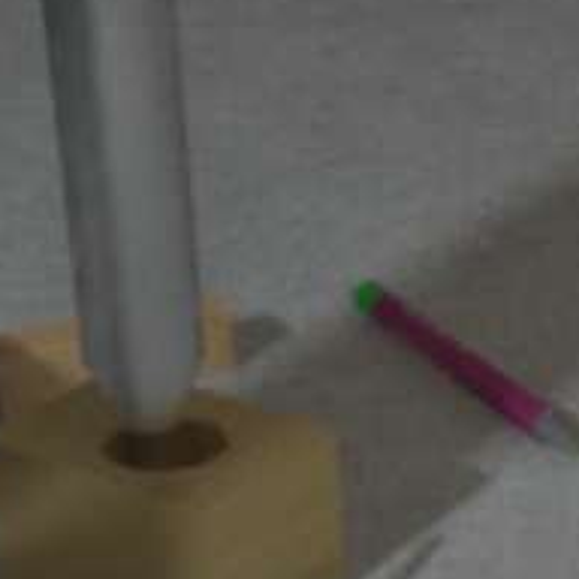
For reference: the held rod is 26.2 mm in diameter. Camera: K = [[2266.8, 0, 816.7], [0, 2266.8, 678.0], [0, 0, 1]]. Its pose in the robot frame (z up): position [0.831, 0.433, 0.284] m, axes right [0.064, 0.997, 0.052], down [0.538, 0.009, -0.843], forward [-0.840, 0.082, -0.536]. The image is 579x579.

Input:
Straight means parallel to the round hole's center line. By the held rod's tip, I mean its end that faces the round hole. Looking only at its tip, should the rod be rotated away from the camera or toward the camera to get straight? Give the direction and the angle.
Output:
Away from the camera, 2.8°

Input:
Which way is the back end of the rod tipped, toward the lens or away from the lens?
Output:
Away from the lens

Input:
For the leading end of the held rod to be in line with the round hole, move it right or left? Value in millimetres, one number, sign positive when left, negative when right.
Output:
-3

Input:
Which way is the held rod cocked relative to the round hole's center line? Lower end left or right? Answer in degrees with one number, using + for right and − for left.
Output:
-0.8

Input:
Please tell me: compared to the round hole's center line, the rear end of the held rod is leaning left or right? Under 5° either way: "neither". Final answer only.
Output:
neither

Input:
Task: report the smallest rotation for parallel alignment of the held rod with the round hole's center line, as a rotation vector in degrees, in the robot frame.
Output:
[0, 3, 0]

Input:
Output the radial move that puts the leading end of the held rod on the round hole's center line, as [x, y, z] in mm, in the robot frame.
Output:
[-9.2, 0.7, 0.0]

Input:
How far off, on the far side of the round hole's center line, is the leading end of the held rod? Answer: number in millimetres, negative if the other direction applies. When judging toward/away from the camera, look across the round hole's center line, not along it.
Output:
-9

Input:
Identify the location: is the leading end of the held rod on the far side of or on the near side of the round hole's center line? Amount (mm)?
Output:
9 mm to the near side

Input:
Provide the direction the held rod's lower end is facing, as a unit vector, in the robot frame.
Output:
[0.05, 0.00, -1.00]

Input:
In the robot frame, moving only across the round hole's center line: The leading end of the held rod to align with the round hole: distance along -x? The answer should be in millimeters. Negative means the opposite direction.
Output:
9

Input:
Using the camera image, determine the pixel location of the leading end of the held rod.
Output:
(150, 421)

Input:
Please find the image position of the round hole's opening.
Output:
(166, 442)

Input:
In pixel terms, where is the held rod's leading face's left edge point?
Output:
(122, 423)

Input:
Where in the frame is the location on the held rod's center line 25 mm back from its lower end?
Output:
(140, 315)

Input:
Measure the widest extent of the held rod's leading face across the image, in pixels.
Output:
57

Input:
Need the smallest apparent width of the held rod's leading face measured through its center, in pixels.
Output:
22

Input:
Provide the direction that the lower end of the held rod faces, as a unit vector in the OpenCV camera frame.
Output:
[-0.05, 0.87, 0.49]

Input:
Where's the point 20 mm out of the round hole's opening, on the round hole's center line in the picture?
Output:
(156, 362)

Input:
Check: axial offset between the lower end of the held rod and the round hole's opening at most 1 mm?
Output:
No

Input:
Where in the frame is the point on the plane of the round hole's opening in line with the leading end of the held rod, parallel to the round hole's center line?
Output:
(155, 460)
